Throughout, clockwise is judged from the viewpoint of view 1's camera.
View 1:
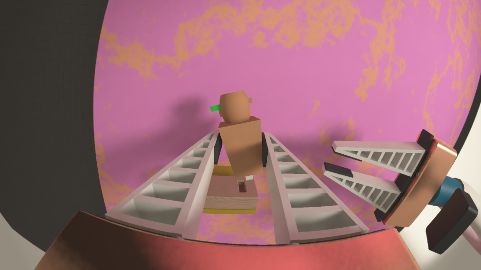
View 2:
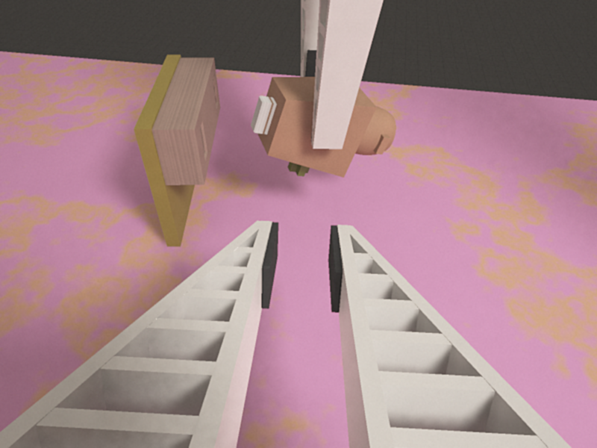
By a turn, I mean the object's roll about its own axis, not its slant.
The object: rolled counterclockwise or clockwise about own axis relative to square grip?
counterclockwise
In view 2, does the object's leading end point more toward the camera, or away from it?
toward
